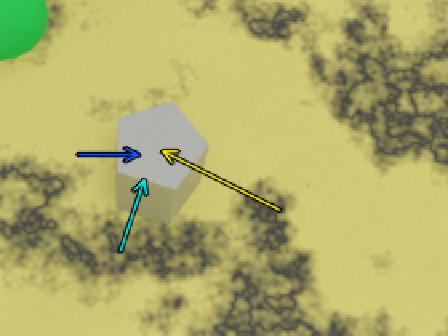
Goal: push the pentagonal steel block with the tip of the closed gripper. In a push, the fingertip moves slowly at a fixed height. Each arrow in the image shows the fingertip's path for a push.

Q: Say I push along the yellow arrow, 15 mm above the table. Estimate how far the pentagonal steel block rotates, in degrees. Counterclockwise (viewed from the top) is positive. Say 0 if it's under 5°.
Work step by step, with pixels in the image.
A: The push goes from (279, 210) to (163, 151).
In the image, it goes mostly left.
The center of mass is at (155, 164). Projected to the push's height, it's at (155, 170).
The push's line passes above the center of mass.
Pushing left, above the center of mass, turns it counterclockwise.
Answer: 44
